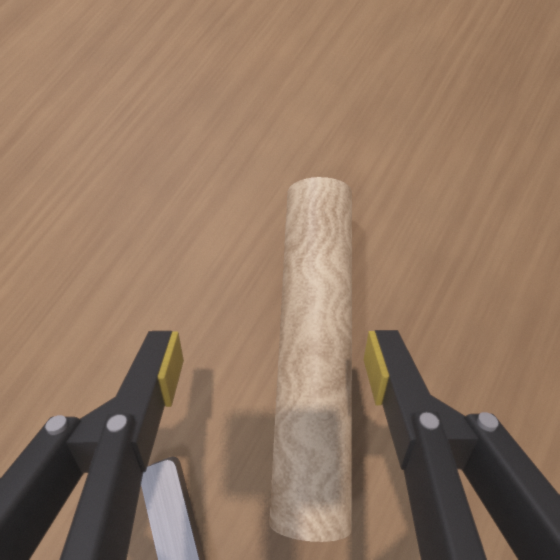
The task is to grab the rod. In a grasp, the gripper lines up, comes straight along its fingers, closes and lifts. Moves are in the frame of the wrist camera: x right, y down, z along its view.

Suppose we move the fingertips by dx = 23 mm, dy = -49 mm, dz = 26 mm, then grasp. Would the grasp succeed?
No

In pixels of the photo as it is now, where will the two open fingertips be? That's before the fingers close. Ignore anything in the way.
[253, 217] and [406, 217]

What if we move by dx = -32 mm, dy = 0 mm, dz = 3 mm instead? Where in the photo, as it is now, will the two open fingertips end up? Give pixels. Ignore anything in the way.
[93, 344] and [274, 343]
